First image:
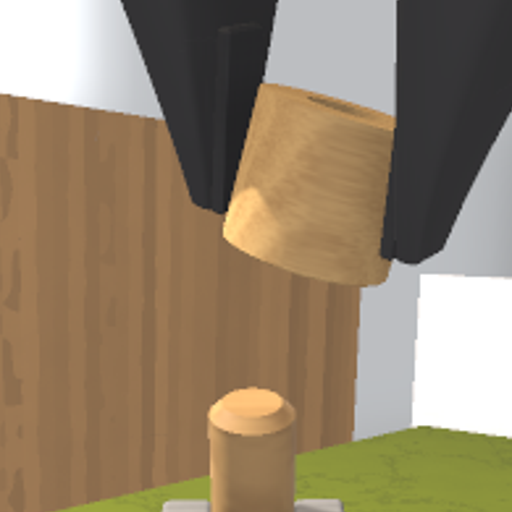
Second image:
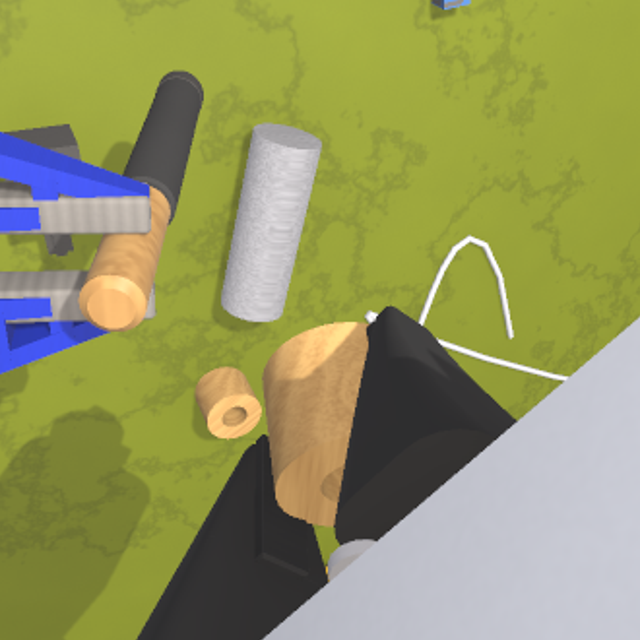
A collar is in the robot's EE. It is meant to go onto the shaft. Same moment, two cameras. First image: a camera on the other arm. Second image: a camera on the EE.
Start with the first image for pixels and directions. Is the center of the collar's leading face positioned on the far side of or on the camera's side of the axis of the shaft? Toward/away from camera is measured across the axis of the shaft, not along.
Far side

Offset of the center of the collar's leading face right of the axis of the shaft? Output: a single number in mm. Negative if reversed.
6

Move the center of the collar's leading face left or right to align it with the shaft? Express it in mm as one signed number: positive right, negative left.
-6

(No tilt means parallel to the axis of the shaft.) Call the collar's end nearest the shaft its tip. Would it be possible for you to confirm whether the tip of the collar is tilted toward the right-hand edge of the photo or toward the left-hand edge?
It is tilted toward the left-hand edge.

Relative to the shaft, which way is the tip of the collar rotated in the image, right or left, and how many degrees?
Left, 15.0 degrees

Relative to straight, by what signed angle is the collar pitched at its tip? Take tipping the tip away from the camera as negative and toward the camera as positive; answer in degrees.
+6.5°

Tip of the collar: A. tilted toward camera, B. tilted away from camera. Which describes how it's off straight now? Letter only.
A
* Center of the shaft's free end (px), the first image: (252,402)
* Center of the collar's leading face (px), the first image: (304,256)
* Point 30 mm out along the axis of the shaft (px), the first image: (249,99)
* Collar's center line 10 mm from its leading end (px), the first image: (327,177)
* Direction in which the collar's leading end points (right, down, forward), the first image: [-0.26, 0.87, 0.41]
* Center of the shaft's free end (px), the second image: (111,309)
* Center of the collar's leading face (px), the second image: (337,373)
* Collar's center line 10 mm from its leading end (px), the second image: (349,430)
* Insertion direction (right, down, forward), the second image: [-0.10, -0.54, 0.83]
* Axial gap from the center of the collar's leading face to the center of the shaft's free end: 4 mm
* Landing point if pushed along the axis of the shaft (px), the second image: (335,355)
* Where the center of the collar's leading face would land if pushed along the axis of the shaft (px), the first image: (304,289)

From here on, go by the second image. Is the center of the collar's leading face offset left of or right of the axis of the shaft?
Right

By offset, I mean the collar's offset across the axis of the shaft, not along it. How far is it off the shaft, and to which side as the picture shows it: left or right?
31 mm to the right
